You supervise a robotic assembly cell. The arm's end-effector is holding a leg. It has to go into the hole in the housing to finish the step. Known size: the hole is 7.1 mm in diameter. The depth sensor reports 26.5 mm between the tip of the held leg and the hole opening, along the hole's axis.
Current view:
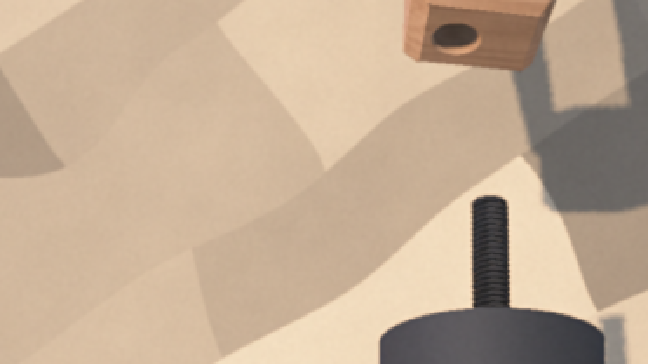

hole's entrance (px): (455, 39)
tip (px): (489, 202)
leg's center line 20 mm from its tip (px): (491, 323)
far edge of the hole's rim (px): (456, 52)
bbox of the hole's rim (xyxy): [433, 24, 478, 52]
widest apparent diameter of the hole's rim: 44 px
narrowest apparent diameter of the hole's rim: 28 px
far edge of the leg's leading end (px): (489, 211)
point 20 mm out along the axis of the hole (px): (456, 150)
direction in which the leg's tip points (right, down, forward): [-0.01, -0.95, 0.31]
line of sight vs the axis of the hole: 53.6°
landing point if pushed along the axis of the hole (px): (486, 57)
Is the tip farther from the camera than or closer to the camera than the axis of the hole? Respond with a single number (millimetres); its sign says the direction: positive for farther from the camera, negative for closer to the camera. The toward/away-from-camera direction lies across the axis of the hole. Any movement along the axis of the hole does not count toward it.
4.9
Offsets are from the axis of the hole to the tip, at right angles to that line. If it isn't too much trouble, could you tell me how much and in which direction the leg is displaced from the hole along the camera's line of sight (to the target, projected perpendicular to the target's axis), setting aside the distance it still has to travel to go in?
4.9 mm away from the camera
